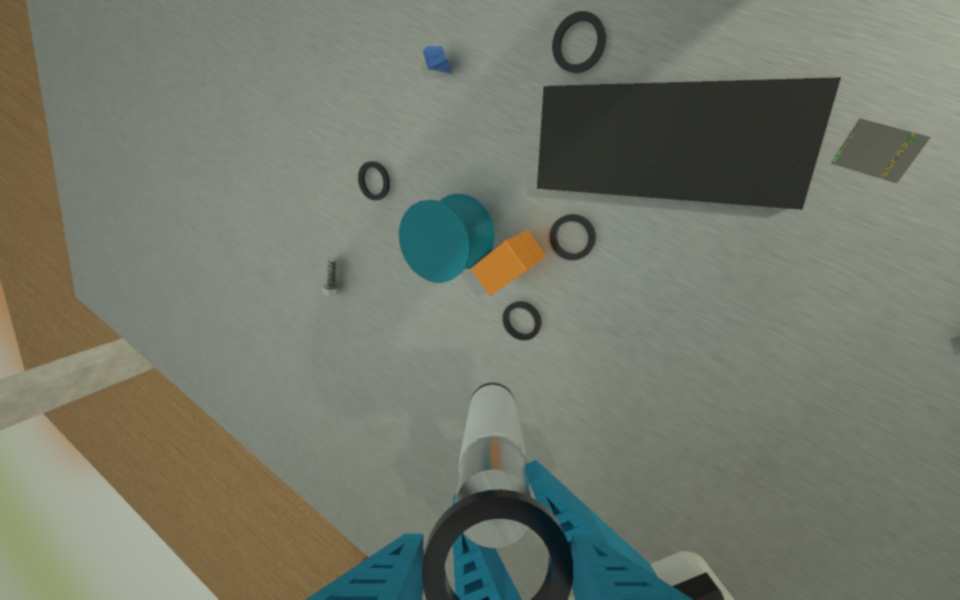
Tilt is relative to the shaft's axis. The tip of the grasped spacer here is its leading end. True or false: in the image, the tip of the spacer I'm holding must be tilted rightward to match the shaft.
True
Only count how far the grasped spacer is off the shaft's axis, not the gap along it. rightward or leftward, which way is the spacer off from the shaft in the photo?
rightward
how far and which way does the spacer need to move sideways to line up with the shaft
1 mm left
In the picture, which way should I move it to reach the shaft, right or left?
left
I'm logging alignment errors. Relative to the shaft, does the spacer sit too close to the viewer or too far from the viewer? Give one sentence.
It sits too close to the viewer.
